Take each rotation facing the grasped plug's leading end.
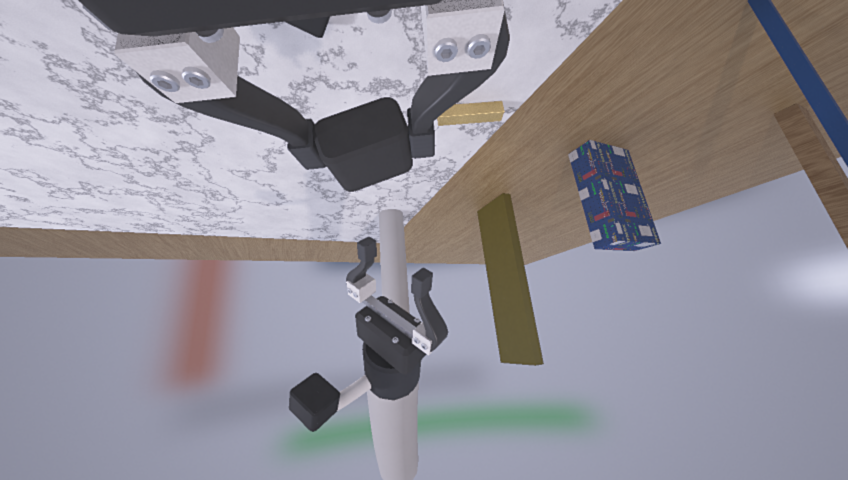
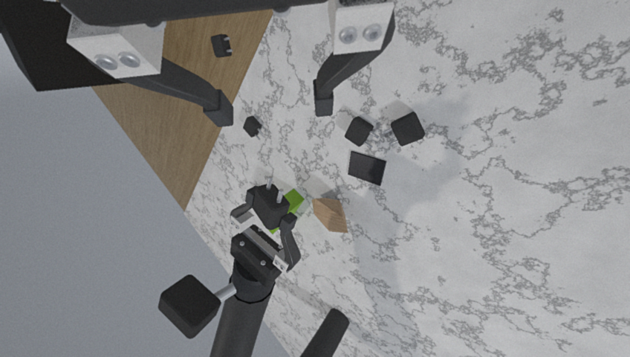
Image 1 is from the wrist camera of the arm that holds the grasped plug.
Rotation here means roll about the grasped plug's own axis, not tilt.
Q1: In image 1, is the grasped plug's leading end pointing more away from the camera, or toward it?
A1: Away
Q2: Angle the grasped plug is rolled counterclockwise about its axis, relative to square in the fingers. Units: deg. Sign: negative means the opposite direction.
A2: -15
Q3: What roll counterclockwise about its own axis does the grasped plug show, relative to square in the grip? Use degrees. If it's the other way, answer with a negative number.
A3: -15
